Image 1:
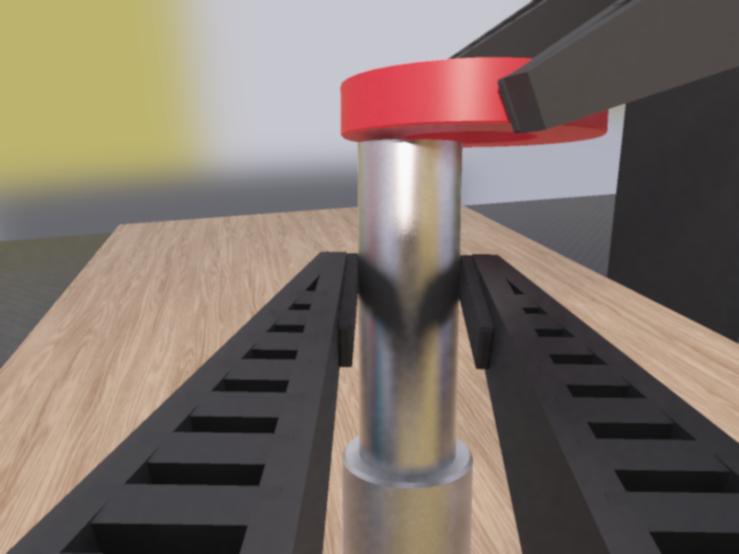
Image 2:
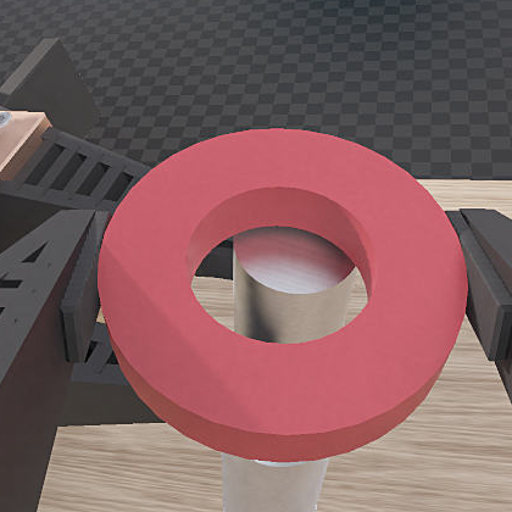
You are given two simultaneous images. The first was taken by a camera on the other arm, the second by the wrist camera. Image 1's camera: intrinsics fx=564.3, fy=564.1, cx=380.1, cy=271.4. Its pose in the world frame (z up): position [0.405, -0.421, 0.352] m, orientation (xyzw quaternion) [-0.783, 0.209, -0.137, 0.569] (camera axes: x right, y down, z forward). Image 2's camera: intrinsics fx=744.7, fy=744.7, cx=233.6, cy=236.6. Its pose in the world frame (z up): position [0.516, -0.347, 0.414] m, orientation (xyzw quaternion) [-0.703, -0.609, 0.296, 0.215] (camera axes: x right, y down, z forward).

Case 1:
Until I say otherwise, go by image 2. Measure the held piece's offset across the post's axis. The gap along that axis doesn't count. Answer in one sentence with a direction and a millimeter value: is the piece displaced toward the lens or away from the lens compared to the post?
It is displaced 9.3 mm toward the lens.
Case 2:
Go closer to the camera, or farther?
Farther.
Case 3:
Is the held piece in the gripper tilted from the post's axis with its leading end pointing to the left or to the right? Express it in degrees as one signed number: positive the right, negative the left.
0
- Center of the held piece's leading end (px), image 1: [469, 138]
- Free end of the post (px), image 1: [409, 144]
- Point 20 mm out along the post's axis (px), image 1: [411, 8]
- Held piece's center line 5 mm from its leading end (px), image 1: [470, 105]
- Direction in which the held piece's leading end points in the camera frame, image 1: [0.00, 0.99, 0.14]
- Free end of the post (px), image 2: [297, 239]
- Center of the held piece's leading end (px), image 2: [278, 296]
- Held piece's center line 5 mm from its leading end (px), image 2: [280, 272]
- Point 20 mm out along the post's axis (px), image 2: [309, 126]
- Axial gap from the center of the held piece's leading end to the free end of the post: 1.0 mm
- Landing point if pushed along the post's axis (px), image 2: [278, 300]
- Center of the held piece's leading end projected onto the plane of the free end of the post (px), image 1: [469, 144]
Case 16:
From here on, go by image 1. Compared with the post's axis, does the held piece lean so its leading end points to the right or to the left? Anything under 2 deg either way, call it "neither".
neither
